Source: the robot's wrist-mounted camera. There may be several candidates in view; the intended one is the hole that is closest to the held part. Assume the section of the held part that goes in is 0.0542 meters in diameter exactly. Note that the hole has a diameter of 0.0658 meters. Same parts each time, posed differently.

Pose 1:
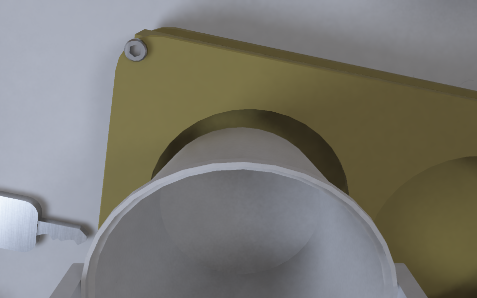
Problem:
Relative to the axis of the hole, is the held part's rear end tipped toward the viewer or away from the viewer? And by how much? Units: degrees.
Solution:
0°
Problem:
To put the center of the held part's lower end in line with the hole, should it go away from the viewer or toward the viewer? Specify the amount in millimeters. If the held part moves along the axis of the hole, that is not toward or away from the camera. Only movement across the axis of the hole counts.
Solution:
0 mm
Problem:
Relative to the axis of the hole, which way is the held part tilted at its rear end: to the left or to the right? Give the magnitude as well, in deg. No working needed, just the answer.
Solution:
0°

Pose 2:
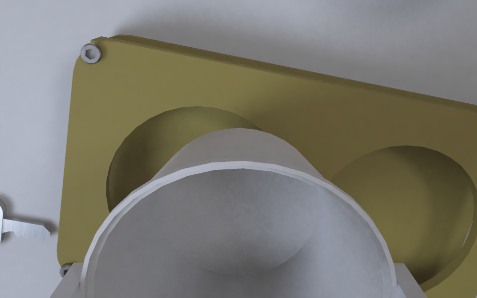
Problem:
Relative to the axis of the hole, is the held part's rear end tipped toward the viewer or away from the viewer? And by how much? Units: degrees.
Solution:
2° away
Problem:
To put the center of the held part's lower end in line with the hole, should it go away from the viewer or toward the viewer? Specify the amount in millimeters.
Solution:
2 mm away
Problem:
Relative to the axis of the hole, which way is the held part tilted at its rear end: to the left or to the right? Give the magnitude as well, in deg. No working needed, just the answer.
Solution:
3° left

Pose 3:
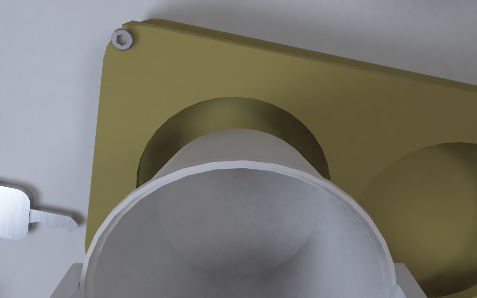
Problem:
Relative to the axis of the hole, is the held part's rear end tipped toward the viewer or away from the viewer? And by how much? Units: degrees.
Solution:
0°
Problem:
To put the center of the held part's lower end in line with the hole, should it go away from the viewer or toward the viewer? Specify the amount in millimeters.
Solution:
3 mm toward
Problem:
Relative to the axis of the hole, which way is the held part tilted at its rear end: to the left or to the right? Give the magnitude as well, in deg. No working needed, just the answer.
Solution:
0°

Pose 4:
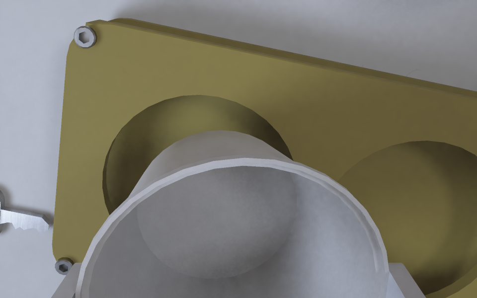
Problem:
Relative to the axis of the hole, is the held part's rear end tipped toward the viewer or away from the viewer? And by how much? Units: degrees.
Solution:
1° toward
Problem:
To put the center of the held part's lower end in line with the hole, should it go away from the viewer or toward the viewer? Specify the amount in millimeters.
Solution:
3 mm toward
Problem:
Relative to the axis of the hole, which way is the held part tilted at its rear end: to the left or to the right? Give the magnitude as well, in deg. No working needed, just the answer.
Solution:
8° right
